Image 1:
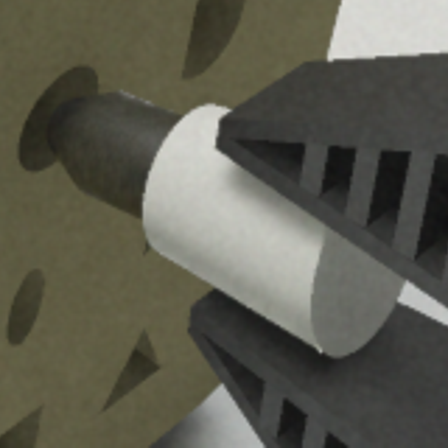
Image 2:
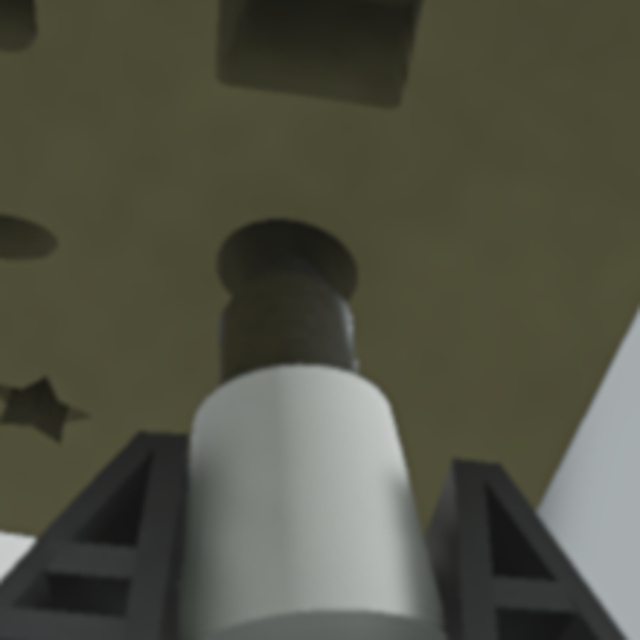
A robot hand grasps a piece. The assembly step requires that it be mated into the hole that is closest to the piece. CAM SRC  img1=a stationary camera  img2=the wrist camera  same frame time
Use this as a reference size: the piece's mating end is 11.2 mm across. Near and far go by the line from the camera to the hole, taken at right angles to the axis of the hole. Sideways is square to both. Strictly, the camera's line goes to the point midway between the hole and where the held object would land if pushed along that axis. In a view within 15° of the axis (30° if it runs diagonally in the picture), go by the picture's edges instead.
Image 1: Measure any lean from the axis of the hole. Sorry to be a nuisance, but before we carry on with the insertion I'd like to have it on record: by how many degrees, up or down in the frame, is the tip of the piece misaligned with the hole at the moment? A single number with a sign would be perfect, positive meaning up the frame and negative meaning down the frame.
-9°
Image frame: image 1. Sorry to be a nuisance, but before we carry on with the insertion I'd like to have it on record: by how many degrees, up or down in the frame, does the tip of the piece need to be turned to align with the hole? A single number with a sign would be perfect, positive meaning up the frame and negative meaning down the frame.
+9°
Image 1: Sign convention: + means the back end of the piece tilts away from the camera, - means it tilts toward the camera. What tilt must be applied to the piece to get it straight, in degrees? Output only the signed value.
+8
